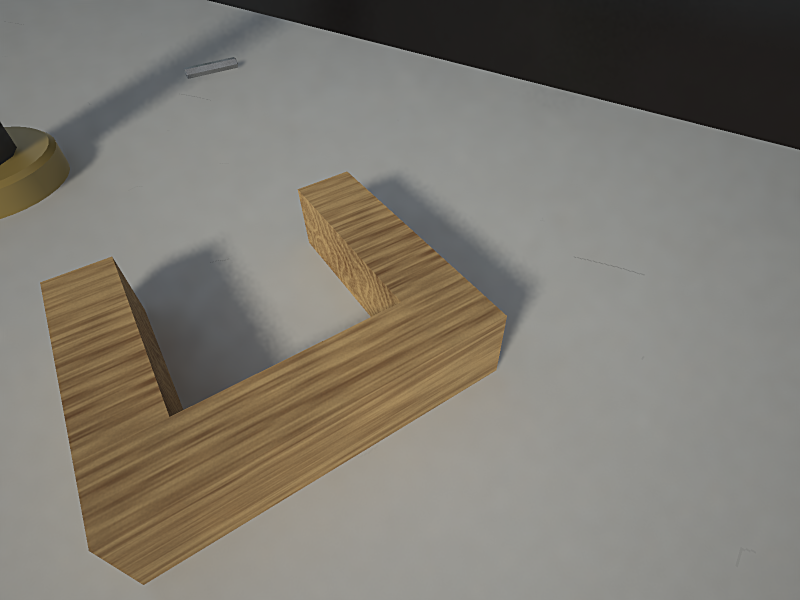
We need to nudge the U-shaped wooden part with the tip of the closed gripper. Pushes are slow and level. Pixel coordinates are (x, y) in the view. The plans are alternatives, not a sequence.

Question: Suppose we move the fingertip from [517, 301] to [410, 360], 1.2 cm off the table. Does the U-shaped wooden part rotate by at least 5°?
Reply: Yes

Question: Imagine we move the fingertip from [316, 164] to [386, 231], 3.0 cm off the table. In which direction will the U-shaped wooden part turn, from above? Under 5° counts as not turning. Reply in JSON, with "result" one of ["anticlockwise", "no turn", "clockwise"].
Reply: {"result": "clockwise"}

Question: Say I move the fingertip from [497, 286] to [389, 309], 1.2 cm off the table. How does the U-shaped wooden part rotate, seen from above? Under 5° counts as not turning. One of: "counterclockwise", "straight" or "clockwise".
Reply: straight

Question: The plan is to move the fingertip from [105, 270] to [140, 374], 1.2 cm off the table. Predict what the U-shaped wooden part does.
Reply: It slides, and turns counterclockwise by about 20° (seen from above).

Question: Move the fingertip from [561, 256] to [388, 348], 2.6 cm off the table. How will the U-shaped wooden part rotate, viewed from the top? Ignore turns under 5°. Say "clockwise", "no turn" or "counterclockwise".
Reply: clockwise
